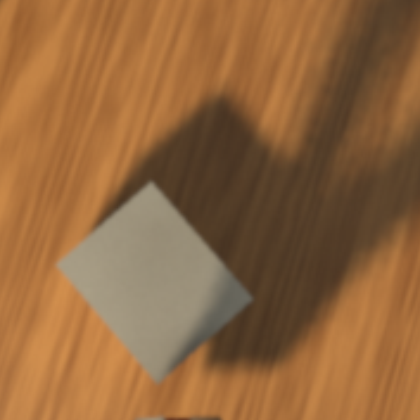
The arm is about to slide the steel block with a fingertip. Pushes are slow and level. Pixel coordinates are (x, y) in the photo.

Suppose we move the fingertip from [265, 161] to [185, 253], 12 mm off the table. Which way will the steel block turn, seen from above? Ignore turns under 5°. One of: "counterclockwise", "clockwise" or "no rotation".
no rotation
